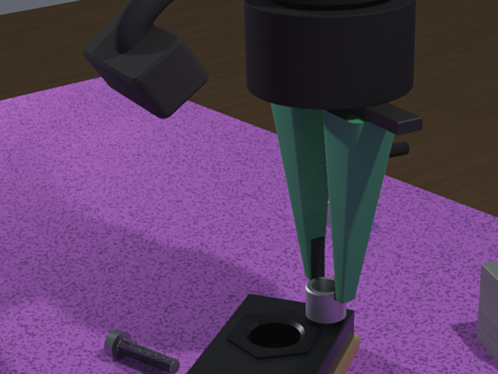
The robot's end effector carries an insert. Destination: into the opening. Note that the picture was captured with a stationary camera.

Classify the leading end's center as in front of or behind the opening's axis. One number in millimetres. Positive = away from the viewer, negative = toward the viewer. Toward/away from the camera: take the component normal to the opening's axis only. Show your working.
Leading end at x=326, y=313, opening at x=274, y=332
Gap along the axis ≈ 1.7 mm
Pushed straight in, it lands at x=326, y=316
Its miss has a component of 16.0 px away from the viewer
Scale that way ≈ 0.99 px/mm
Offset = 16.0 / 0.99 = 16.2 mm
So: 16.2
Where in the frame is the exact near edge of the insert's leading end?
x=326, y=323
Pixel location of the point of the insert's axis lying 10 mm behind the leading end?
x=326, y=296
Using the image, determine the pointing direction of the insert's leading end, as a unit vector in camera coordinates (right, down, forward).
[0.03, 0.92, 0.38]
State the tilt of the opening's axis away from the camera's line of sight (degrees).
60
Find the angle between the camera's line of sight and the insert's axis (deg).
61
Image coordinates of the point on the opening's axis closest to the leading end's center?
x=274, y=329
